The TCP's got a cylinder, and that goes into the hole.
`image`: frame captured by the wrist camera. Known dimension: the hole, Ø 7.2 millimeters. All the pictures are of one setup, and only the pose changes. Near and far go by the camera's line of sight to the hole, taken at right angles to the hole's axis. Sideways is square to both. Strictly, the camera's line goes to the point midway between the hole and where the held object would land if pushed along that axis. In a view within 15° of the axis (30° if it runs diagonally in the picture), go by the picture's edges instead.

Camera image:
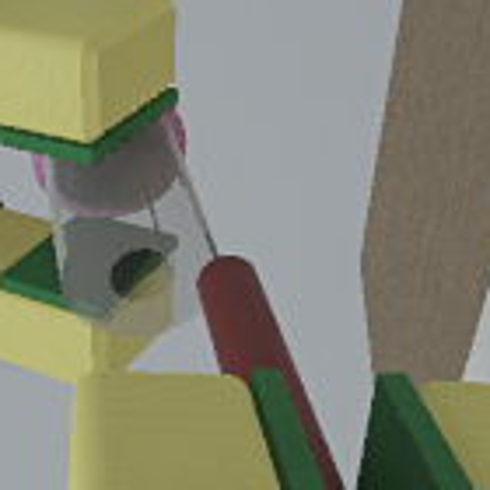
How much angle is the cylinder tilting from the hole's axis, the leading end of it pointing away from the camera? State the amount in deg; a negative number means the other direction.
11
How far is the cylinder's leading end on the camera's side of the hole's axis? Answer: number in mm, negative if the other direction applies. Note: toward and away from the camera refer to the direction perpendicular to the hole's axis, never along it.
1
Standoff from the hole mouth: 7 mm

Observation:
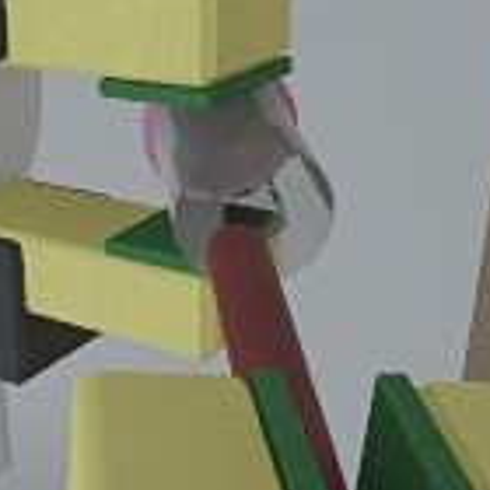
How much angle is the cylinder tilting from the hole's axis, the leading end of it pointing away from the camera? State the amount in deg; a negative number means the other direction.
-3
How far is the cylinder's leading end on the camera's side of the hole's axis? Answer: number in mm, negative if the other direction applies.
1
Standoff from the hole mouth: 9 mm

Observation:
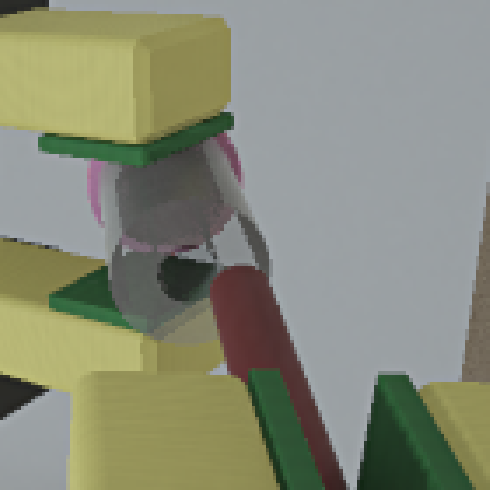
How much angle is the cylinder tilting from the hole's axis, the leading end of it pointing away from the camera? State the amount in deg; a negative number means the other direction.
2
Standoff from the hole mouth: 6 mm

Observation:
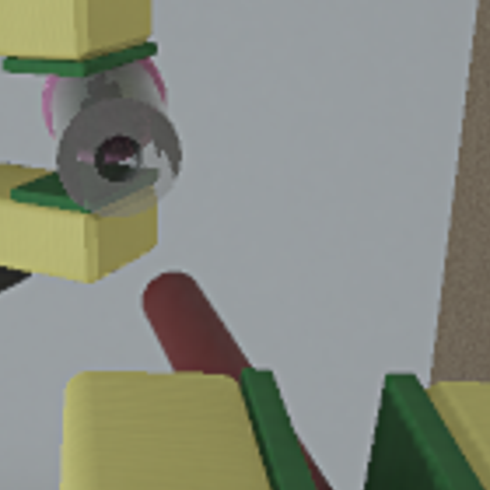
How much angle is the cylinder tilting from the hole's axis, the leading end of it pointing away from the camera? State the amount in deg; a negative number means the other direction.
1
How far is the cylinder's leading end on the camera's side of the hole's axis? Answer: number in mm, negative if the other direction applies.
-1
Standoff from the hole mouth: 46 mm

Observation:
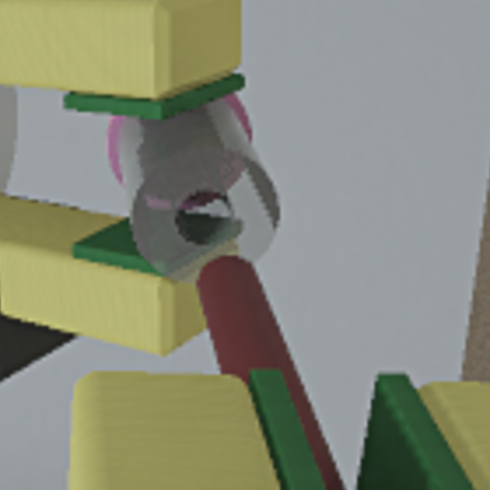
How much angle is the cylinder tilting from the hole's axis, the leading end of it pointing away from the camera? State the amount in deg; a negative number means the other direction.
0
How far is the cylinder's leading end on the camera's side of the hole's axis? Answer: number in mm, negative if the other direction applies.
0
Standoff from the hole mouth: 19 mm

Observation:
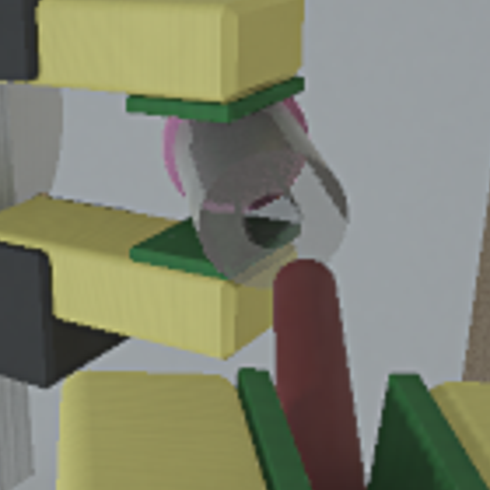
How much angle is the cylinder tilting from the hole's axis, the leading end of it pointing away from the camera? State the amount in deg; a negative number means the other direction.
5
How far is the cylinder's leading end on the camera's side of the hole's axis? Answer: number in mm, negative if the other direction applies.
0
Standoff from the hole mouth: 19 mm

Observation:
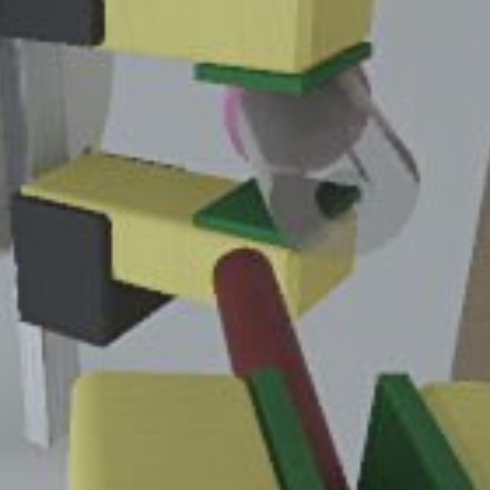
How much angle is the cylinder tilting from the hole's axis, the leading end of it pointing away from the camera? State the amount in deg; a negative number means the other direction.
4
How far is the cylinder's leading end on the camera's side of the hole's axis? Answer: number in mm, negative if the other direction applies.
7
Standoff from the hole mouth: 20 mm

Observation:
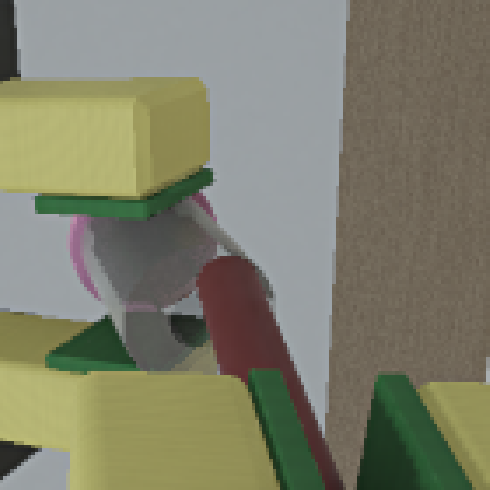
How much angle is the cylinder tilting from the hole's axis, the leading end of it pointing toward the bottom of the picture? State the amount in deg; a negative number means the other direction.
-5
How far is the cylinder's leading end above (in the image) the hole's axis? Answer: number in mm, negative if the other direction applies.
7
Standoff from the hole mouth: 8 mm
